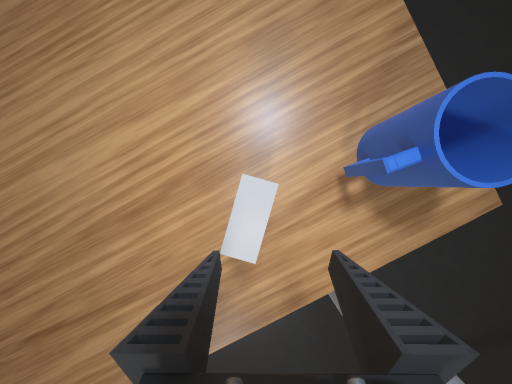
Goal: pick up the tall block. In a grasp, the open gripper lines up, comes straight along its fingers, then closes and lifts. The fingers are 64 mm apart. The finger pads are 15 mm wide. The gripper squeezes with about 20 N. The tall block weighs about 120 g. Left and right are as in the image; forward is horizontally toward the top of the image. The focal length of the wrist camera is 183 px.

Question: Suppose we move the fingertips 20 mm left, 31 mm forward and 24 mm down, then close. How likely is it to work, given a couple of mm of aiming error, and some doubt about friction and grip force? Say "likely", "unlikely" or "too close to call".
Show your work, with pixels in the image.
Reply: Open fingertips: [199, 203] and [289, 202]
Their height above the table: 100 mm
Way in: clear.
The fingers overlap it by 29 mm from their tips.
Width at the pads: 31 mm
Once gripped, the pads press on it head-on.
Weight: about 120 g
Center of mass: [252, 206]
The pads can hold that.
Answer: likely

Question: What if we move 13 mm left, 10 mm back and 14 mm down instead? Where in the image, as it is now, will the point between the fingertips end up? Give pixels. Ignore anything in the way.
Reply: [253, 265]

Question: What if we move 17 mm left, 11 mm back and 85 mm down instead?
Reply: [251, 237]

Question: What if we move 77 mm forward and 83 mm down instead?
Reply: [267, 152]

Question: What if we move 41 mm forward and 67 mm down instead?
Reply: [268, 187]
